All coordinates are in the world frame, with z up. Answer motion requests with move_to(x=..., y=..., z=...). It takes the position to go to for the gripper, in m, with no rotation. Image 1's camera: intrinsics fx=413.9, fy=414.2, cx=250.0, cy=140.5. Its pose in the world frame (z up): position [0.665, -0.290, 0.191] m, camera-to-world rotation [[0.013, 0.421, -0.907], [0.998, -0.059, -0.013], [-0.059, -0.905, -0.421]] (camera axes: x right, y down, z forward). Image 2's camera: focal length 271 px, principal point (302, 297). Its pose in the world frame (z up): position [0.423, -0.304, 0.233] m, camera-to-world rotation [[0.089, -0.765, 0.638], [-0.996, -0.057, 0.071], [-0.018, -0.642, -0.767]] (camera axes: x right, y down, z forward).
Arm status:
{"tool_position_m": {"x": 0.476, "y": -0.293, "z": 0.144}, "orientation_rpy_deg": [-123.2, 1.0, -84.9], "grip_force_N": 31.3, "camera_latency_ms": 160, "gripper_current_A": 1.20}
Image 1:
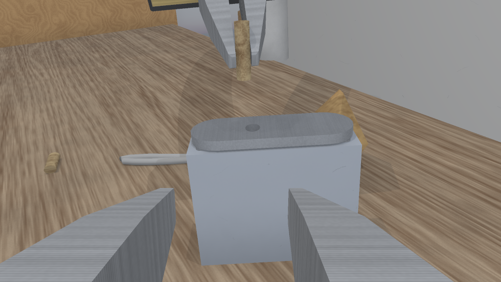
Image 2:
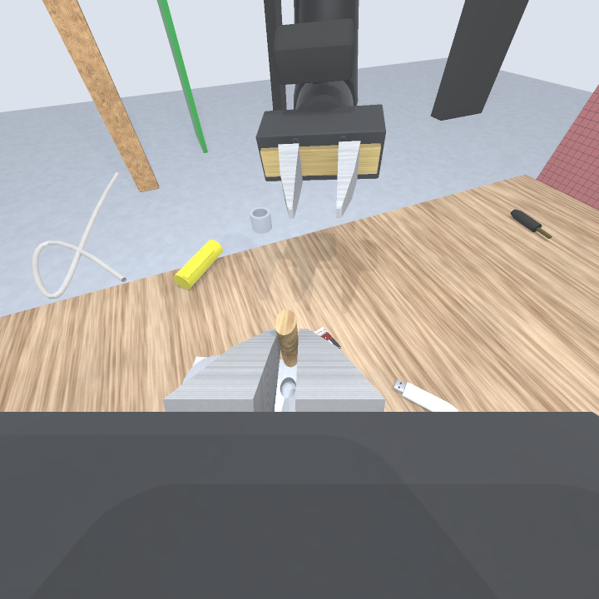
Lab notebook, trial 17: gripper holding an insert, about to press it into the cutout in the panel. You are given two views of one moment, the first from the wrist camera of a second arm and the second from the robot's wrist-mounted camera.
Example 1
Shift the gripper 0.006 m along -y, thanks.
move_to(x=0.476, y=-0.299, z=0.144)
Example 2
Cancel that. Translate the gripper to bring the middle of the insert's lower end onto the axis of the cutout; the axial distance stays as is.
move_to(x=0.473, y=-0.290, z=0.144)
